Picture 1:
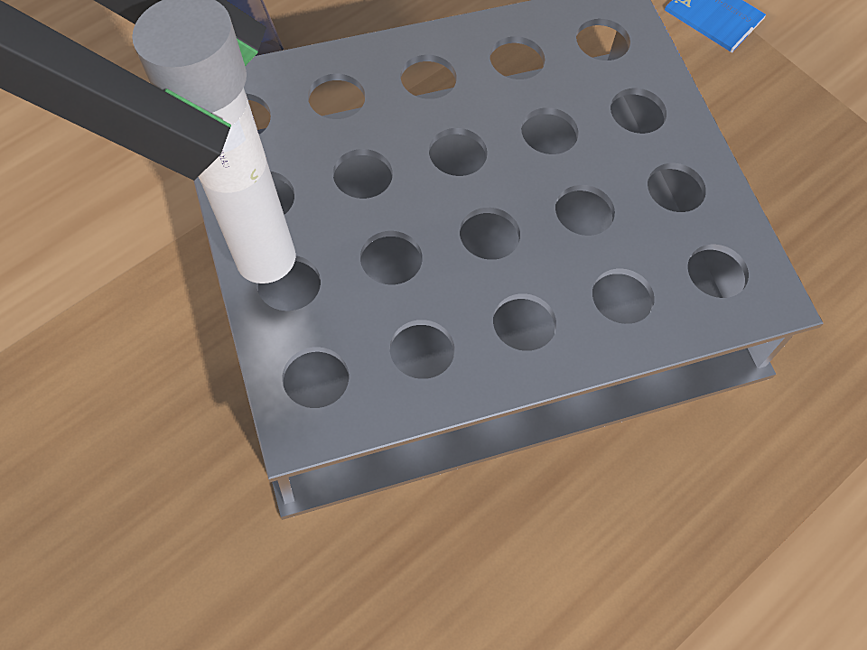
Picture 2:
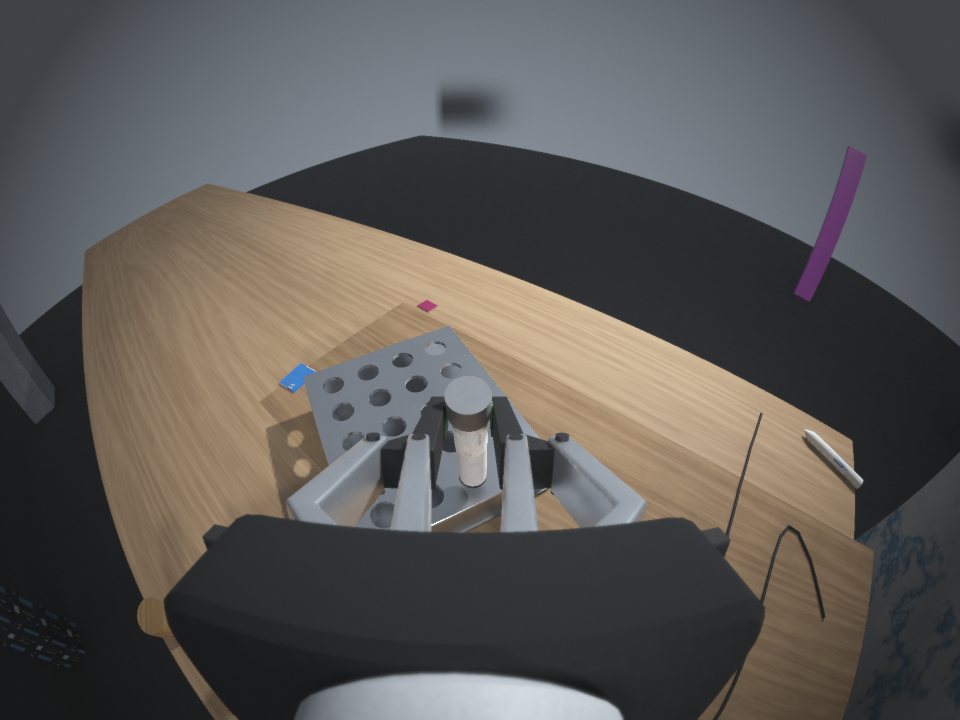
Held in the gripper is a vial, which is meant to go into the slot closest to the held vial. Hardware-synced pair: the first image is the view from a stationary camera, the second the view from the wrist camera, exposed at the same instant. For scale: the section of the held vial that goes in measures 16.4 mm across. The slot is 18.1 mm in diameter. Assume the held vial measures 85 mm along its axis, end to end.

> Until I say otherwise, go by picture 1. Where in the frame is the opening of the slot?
(288, 282)
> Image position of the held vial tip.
(266, 259)
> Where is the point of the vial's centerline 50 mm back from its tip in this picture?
(223, 142)
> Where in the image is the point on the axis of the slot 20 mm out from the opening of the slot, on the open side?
(282, 246)
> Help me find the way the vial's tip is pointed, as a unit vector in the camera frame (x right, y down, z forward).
[0.05, 0.48, 0.88]
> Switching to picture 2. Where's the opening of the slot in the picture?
(472, 475)
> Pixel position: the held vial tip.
(473, 474)
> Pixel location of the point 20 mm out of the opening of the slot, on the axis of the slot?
(472, 459)
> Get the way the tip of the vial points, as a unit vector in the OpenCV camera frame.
[0.02, 0.65, 0.76]
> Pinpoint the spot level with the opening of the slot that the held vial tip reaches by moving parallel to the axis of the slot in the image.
(473, 483)
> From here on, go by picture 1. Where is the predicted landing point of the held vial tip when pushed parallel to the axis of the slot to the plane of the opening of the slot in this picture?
(270, 279)
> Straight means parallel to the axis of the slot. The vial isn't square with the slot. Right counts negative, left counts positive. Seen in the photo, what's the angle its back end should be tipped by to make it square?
-5°
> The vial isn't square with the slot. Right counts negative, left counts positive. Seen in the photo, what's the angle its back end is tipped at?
5°
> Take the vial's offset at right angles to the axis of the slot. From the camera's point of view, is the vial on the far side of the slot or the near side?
The far side
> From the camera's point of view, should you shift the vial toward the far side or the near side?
The near side
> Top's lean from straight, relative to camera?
4° away from the camera.
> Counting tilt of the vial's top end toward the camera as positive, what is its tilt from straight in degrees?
-4°
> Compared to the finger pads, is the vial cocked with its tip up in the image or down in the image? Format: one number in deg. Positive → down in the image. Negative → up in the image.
+1
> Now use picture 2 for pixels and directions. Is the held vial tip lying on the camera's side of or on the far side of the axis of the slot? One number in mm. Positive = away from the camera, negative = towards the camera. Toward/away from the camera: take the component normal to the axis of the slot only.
-5.3
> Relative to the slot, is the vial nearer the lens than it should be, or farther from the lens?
Nearer
